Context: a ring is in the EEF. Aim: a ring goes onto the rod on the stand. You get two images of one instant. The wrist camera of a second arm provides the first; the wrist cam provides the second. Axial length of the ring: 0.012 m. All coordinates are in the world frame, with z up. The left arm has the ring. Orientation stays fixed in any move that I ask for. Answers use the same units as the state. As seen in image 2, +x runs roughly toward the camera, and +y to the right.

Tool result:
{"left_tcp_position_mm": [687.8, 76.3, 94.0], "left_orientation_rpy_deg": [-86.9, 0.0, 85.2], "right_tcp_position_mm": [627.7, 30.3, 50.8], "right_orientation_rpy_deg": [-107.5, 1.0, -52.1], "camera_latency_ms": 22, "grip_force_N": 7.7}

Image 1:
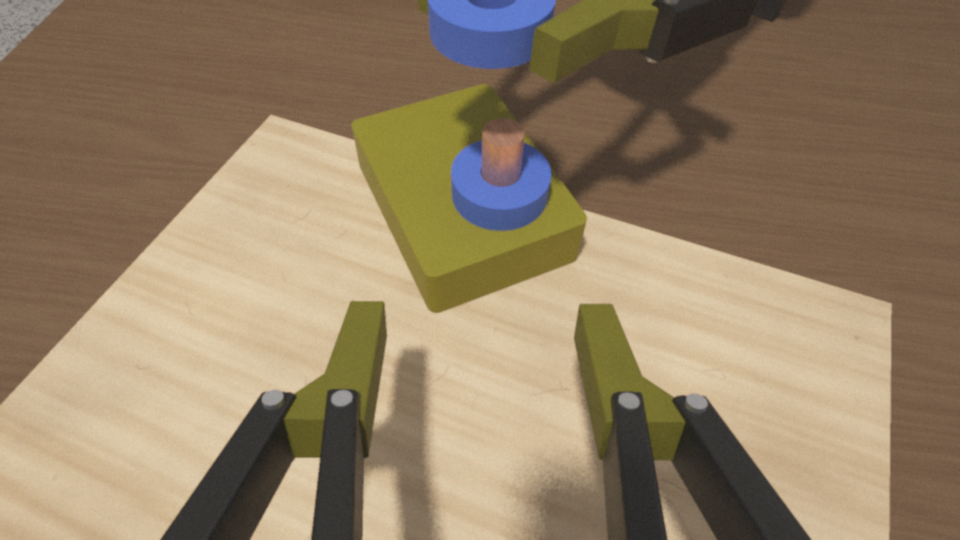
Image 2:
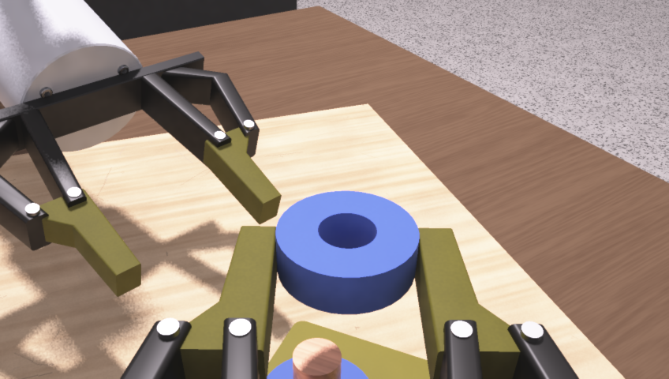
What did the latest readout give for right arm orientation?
[-107.5, 1.0, -52.1]

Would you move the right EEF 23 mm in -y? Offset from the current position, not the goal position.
[0.0, -23.0, 0.0]

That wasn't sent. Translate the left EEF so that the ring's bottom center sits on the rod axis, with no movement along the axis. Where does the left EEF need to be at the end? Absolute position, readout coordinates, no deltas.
[686.9, 68.8, 94.0]
